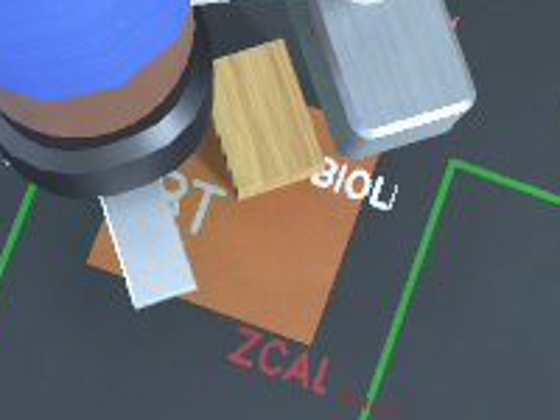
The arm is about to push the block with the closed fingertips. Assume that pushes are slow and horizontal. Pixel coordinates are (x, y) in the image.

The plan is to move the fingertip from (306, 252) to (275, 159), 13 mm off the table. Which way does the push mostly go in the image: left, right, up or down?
up

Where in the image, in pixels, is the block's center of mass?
(260, 119)

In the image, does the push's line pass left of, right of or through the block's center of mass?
Through it

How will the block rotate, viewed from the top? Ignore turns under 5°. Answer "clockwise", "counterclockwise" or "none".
none
